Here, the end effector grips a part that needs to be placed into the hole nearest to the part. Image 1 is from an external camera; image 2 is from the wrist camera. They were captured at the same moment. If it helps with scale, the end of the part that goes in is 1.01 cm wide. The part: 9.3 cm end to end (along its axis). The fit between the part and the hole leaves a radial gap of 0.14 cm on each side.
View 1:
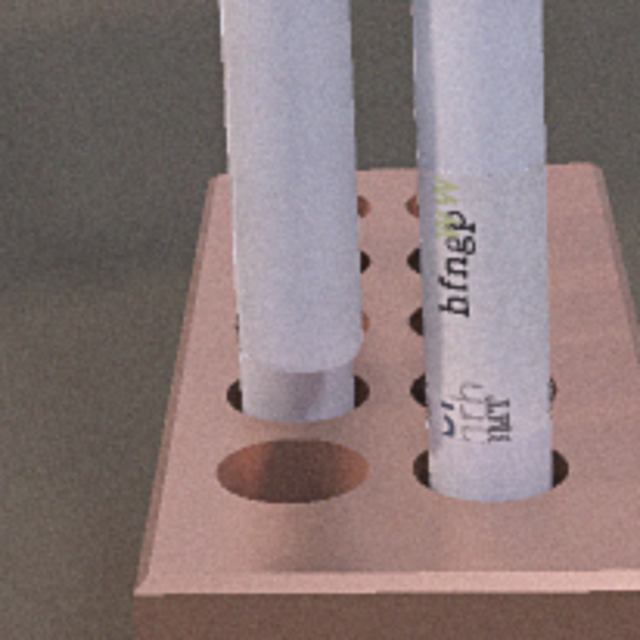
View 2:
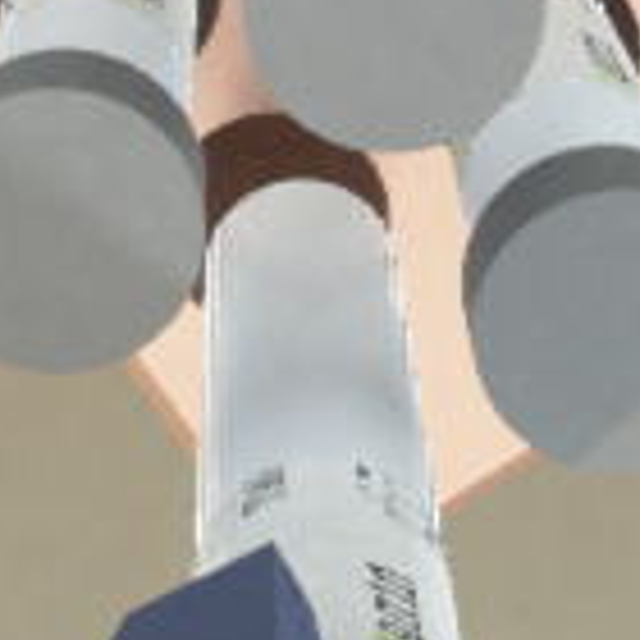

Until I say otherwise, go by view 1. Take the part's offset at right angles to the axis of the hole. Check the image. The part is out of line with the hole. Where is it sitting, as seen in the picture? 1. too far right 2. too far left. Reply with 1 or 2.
1
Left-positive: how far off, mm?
-1.4 mm
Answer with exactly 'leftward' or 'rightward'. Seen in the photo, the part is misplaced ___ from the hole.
rightward
